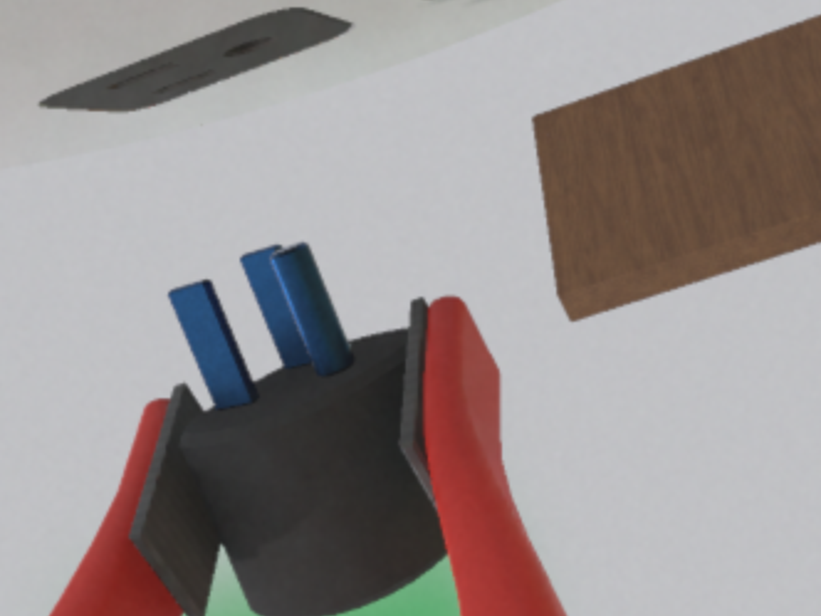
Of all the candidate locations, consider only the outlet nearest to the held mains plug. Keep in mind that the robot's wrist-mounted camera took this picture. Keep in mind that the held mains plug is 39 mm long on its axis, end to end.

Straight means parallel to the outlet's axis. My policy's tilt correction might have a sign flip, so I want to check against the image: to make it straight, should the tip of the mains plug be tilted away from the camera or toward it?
The tip should be tilted away from the camera.

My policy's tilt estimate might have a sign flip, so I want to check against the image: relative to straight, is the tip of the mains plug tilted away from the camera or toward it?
The tip is tilted toward the camera.

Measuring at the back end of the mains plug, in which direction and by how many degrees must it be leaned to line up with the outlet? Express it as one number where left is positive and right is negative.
+3°

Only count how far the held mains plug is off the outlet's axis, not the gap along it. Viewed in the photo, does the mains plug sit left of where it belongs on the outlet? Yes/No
Yes
